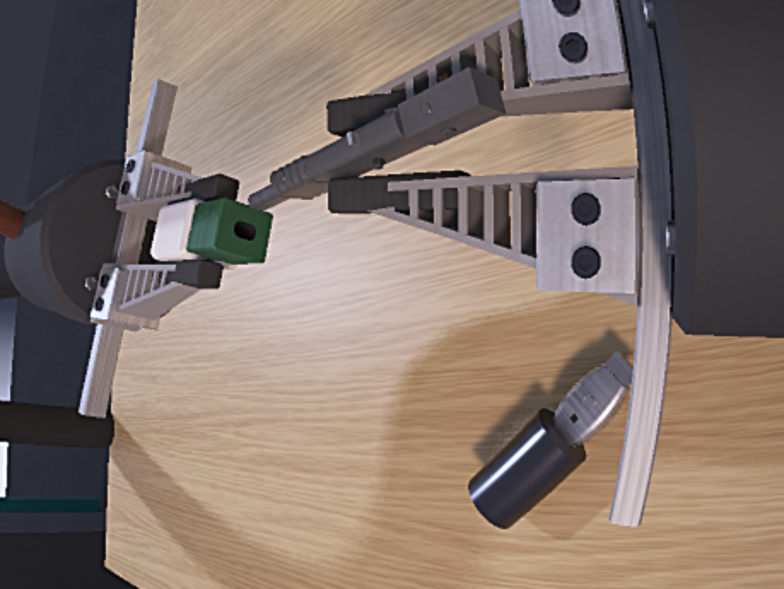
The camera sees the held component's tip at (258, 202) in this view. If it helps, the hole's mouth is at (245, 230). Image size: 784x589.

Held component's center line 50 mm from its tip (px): (414, 126)
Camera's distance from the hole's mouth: 15.2 cm
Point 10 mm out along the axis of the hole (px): (267, 227)
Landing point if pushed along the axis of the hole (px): (238, 206)
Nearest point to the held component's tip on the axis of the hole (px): (264, 228)
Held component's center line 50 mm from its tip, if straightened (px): (416, 171)
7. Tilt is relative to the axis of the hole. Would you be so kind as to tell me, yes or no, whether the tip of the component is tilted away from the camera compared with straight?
No
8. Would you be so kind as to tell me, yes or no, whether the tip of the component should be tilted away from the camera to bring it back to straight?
Yes
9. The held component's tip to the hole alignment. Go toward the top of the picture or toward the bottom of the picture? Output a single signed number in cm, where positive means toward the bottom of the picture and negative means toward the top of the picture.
0.6
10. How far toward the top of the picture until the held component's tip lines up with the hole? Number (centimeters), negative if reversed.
-0.6
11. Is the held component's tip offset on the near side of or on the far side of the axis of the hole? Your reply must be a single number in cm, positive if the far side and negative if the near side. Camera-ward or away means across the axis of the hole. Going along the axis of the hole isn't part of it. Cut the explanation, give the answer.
-0.1
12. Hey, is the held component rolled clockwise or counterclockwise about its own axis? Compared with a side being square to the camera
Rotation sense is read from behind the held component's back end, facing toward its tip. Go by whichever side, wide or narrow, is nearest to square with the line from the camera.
Clockwise
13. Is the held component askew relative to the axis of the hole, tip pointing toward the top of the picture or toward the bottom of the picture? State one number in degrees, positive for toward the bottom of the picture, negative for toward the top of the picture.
9
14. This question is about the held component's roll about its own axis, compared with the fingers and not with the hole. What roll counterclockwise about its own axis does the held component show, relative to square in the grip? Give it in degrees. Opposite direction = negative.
0
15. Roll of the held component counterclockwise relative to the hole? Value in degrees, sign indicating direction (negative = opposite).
13
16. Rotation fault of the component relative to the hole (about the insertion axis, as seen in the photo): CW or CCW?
CCW
